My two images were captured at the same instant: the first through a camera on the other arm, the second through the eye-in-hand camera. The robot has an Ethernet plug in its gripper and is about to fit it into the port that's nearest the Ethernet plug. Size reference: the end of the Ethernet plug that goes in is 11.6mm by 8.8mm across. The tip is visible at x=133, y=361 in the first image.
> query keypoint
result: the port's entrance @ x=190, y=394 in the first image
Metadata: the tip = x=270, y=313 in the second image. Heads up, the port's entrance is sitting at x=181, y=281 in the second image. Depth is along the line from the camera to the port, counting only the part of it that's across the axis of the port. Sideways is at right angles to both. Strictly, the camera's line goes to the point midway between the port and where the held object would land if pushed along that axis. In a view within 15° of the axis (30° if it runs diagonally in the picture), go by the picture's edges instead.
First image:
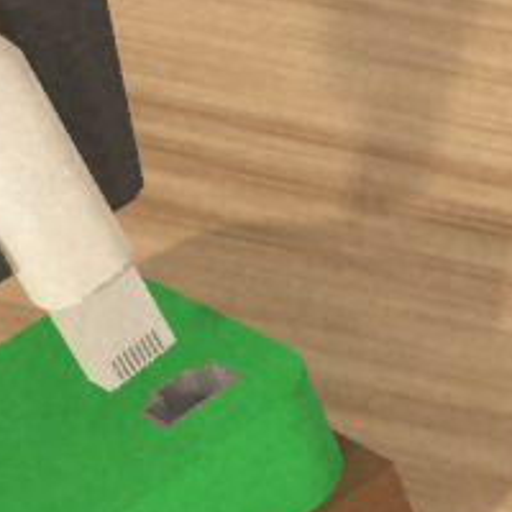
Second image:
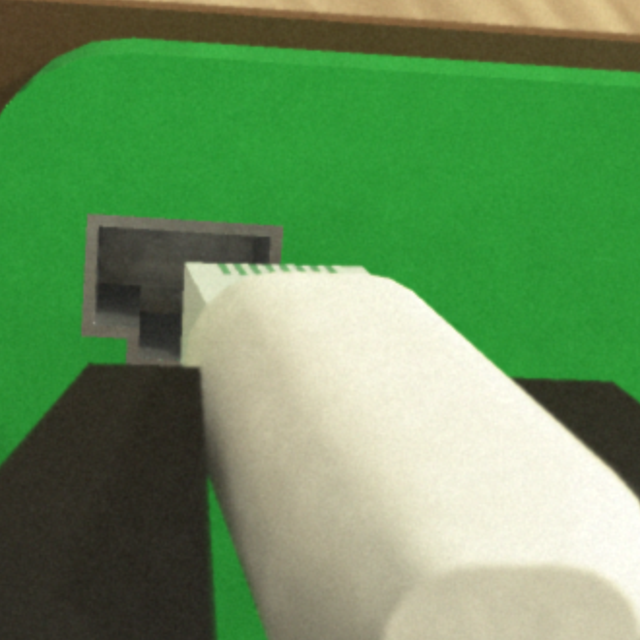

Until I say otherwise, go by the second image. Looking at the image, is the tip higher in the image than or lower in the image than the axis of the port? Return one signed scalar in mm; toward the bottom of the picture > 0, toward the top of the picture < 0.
+0.2
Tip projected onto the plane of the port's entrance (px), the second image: x=260, y=283
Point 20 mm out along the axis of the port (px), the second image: x=188, y=349
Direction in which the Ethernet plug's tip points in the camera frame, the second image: [-0.11, -0.28, 0.95]

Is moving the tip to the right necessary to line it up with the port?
No
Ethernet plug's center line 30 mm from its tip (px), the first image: x=31, y=187
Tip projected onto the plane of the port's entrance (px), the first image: x=159, y=416

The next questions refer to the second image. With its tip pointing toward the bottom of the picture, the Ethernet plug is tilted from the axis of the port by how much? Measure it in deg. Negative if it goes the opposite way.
-1
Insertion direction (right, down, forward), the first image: [0.30, 0.85, 0.44]
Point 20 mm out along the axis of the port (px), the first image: x=137, y=278

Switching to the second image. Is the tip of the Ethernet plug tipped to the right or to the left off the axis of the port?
Left

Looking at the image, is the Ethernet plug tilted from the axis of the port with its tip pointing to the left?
Yes

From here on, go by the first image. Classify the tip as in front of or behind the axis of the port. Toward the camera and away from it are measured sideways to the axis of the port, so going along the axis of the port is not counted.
In front

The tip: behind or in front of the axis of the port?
In front
